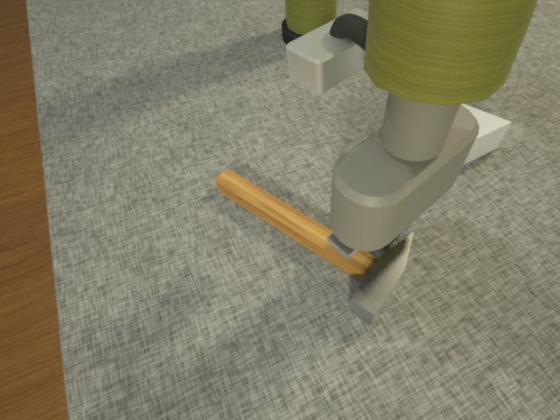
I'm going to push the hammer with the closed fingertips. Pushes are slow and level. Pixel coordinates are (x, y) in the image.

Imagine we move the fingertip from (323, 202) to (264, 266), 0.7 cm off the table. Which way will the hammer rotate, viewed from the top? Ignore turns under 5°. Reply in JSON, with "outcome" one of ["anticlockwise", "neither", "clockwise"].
{"outcome": "anticlockwise"}
